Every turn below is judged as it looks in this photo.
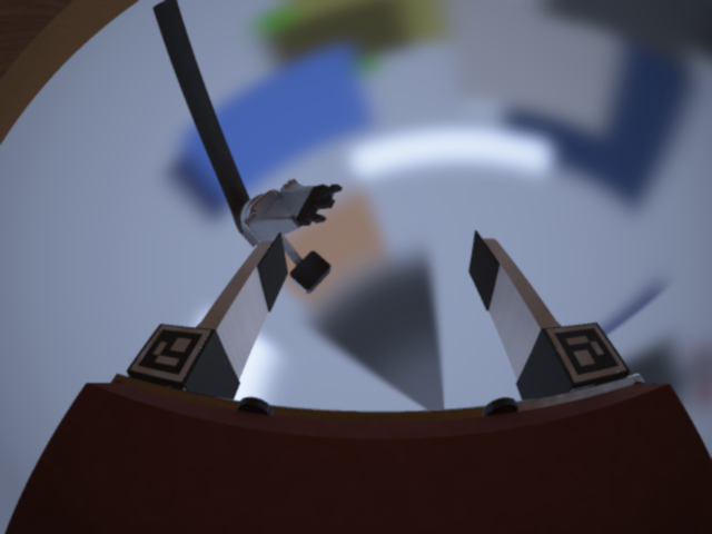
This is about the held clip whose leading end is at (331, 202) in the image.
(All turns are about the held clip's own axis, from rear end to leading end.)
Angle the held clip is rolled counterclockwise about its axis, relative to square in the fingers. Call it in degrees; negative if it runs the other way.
19
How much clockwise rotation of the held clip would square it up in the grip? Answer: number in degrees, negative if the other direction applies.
19
